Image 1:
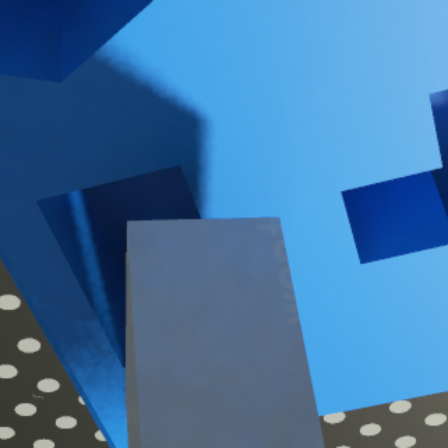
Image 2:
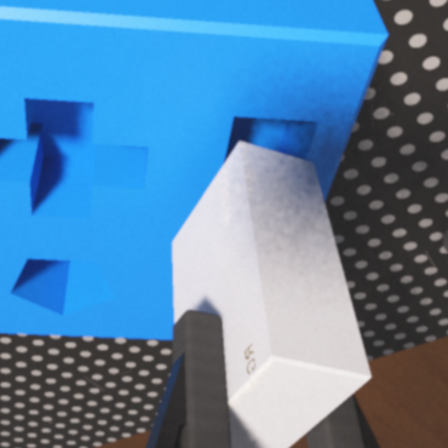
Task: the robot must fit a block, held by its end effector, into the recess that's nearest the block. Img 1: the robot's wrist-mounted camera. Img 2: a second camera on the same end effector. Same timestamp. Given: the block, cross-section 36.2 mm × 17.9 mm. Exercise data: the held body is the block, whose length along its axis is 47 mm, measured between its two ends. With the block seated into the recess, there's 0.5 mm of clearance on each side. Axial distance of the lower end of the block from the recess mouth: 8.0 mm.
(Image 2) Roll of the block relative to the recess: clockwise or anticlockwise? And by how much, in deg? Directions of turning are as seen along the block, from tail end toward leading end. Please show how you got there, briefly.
Across its leading end, its midline runs from (205, 193) to (271, 211)
Matched to the recess, that would run from (202, 201) to (275, 204)
So it's rolled about 17° clockwise
Answer: clockwise, 17 deg
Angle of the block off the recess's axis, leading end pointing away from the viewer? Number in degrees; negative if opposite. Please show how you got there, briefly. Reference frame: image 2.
If it were straight, the block would be seen about 52° from end-on
It's seen about 50° from end-on
Its tail end leans 52 - 50 = 2° toward the viewer, so its leading end points away from the viewer
Answer: 2
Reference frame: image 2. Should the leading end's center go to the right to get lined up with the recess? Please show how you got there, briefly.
Leading end at (239, 203), recess at (261, 175)
Gap along the axis ≈ 8.0 mm
Pushed straight in, it lands at (236, 175)
Its miss has a component of 25.0 px to the left
Scale that way ≈ 4.22 px/mm
Offset = 25.0 / 4.22 = 5.9 mm
Answer: yes
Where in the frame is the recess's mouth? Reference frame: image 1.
(149, 275)
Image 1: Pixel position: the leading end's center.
(195, 309)
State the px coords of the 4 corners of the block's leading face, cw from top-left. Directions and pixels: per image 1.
(130, 220), (274, 216), (251, 385), (128, 388)
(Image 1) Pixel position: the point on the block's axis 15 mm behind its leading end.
(207, 414)
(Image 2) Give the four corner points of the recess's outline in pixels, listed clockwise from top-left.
(233, 116), (318, 121), (284, 225), (211, 221)
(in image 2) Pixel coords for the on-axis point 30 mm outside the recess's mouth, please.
(278, 289)
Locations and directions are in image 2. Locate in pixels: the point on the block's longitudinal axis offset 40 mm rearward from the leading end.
(262, 378)
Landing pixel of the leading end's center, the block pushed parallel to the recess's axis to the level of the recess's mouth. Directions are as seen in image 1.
(190, 261)
